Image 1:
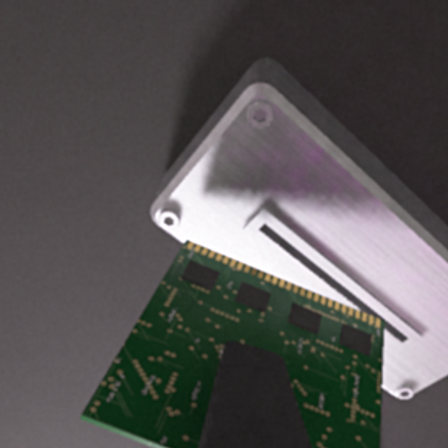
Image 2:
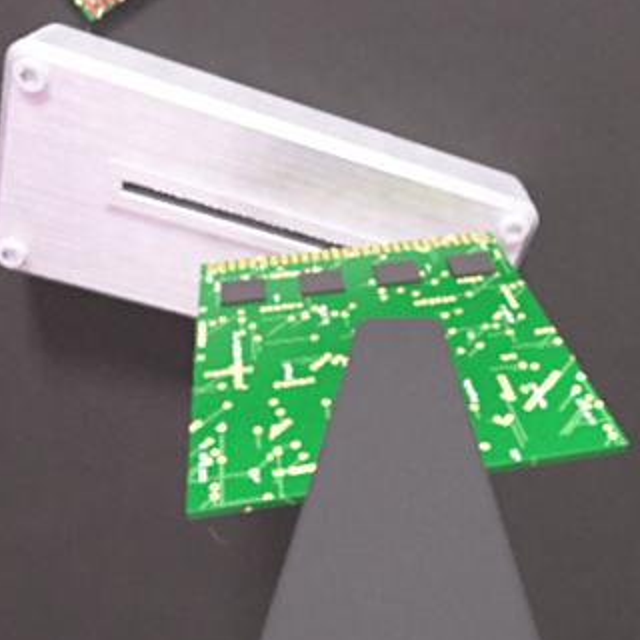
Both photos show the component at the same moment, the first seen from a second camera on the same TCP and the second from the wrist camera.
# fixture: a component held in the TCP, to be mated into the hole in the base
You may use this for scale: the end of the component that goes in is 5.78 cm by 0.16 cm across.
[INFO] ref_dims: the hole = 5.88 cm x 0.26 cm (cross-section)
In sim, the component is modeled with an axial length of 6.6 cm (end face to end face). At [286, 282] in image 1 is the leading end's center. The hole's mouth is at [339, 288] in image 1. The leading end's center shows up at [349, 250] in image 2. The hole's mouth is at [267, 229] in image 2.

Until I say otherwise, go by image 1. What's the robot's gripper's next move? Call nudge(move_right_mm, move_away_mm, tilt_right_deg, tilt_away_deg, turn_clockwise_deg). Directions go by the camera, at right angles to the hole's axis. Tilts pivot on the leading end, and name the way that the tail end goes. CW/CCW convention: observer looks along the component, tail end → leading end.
nudge(14.7, 8.1, 6, 5, 21)
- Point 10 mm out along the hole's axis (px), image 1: [339, 310]
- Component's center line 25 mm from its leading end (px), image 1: [269, 338]
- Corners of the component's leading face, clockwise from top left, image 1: [189, 239], [382, 319], [379, 323], [188, 244]
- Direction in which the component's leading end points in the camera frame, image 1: [0.21, -0.64, 0.74]
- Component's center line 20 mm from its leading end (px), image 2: [364, 301]
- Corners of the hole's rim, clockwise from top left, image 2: [122, 180], [404, 263], [400, 274], [120, 192]
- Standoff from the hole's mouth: 8 mm
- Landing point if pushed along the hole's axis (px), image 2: [349, 234]
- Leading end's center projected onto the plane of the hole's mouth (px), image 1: [287, 264]
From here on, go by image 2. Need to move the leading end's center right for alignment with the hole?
No
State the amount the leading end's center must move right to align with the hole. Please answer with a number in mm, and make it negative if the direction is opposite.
-17
